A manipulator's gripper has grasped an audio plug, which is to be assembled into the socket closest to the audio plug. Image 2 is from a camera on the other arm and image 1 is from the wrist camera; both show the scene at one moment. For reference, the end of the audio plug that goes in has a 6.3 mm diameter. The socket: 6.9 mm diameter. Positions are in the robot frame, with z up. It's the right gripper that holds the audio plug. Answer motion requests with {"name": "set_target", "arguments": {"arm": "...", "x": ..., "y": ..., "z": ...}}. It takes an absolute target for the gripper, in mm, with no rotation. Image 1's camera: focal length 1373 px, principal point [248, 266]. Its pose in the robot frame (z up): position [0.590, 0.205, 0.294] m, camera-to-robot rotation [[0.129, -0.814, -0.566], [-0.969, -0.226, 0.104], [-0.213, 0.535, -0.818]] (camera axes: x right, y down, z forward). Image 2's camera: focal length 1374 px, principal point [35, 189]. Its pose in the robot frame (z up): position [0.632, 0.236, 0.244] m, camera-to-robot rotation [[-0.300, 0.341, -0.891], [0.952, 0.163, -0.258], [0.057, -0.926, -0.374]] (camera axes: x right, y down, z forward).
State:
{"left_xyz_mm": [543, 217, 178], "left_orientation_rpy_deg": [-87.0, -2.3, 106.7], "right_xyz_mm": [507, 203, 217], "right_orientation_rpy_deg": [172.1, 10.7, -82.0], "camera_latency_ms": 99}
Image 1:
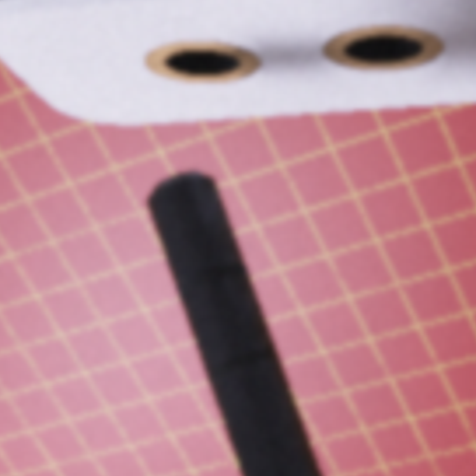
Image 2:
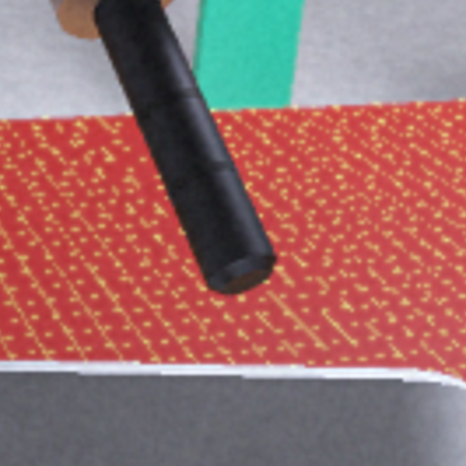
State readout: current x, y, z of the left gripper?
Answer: [543, 217, 178]
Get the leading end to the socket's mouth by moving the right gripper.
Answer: {"name": "set_target", "arguments": {"arm": "right", "x": 514, "y": 204, "z": 209}}
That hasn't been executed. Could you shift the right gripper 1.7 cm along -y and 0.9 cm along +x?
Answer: {"name": "set_target", "arguments": {"arm": "right", "x": 516, "y": 186, "z": 217}}
